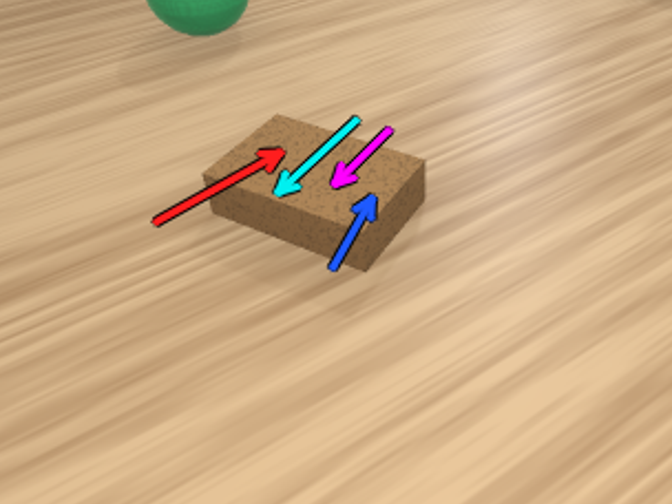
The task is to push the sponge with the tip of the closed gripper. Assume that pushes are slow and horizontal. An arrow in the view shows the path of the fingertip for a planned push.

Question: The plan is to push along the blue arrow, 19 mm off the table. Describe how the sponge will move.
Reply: It slides, and turns counterclockwise by about 30° (seen from above).
